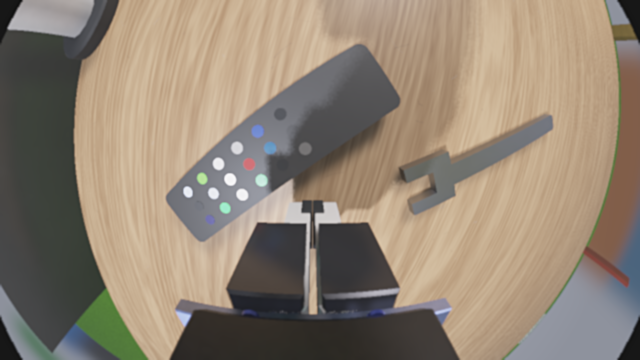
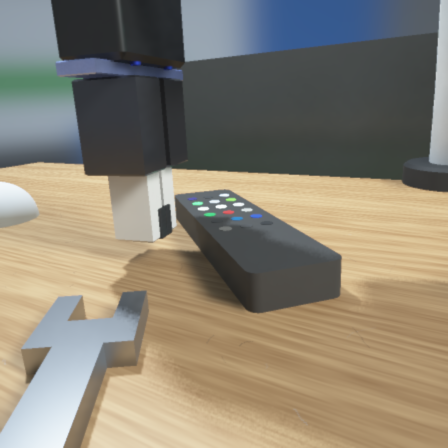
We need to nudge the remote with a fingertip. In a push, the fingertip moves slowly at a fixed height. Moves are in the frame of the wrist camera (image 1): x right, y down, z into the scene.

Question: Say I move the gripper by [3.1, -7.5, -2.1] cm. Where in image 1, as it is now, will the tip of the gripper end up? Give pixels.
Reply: [364, 93]

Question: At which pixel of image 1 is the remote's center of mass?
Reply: [267, 149]

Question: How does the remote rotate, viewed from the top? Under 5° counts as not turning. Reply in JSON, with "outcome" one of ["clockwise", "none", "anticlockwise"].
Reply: {"outcome": "anticlockwise"}

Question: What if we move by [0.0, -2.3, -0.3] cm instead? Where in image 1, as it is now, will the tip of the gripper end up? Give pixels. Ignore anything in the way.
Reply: [312, 182]

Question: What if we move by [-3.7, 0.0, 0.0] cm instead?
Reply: [256, 217]

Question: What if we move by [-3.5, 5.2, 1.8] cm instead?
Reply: [269, 276]
